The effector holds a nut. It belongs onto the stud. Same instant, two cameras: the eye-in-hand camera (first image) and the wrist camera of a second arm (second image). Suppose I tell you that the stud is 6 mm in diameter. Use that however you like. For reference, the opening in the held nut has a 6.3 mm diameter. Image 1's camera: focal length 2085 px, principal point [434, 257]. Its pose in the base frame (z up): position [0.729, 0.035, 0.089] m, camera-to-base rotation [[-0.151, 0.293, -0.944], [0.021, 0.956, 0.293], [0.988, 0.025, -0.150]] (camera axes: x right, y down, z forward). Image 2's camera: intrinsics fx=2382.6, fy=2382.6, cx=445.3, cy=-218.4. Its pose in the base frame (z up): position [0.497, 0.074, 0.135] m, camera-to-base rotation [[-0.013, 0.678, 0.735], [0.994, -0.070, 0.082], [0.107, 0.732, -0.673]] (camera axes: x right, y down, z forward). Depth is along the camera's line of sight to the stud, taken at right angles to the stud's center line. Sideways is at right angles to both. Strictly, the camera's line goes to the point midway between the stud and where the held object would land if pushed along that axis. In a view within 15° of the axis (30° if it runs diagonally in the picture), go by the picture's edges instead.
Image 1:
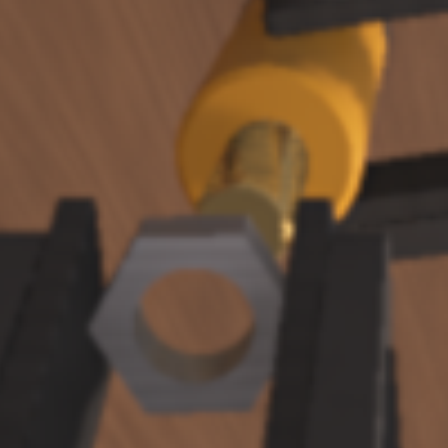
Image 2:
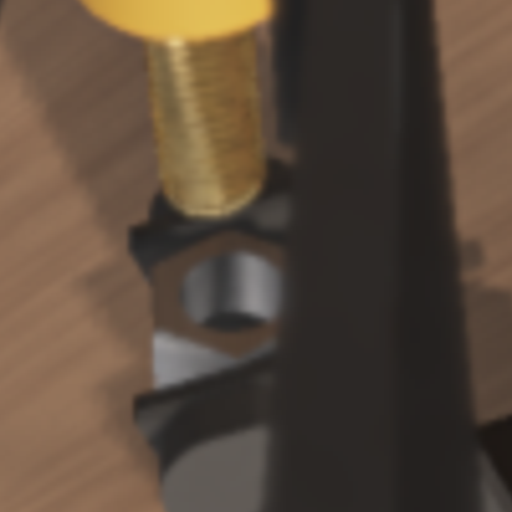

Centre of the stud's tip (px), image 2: [212, 177]

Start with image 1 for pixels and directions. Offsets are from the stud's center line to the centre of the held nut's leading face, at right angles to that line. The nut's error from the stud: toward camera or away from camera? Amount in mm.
Away from camera, 0.9 mm.

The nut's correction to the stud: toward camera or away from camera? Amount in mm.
Toward camera, 0.9 mm.

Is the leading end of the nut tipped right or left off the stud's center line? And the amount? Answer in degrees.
Left, 3 degrees

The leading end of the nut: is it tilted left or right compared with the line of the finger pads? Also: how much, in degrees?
Left, 4 degrees

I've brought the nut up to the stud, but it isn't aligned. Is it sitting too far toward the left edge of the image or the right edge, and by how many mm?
The left edge, 0.8 mm
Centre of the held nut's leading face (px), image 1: [199, 299]
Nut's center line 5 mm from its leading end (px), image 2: [234, 348]

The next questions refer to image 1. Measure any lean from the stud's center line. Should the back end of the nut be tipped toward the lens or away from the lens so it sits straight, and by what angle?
Away from the lens, 4°

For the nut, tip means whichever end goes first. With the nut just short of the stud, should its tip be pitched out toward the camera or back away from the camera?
Out toward the camera
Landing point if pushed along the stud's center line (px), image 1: [223, 238]
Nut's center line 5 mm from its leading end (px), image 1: [194, 325]
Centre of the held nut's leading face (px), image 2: [232, 292]
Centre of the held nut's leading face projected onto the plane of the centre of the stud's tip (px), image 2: [220, 162]
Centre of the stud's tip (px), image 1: [240, 230]
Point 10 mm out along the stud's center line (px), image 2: [223, 289]
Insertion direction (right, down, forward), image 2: [0.00, -0.77, -0.64]
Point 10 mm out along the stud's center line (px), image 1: [221, 281]
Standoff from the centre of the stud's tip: 11.6 mm

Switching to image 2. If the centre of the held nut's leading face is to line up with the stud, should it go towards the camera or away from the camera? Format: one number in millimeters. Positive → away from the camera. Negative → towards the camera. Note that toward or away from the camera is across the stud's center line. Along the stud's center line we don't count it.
-1.0
